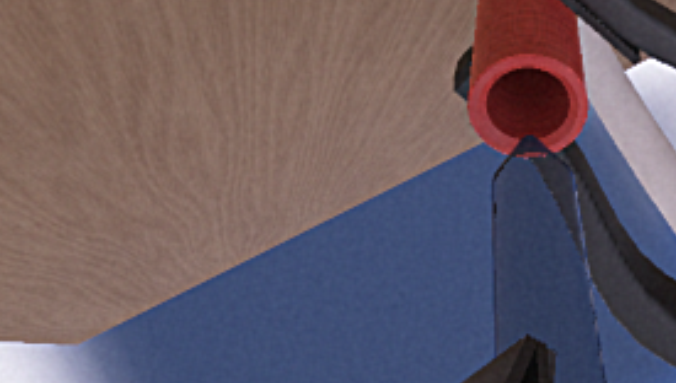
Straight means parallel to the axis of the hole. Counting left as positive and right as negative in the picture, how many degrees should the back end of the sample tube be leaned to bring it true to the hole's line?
2°
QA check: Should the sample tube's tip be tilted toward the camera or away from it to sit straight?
The tip should be tilted 2° away from the camera.
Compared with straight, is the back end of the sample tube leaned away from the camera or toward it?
Away from the camera
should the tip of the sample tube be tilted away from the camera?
yes
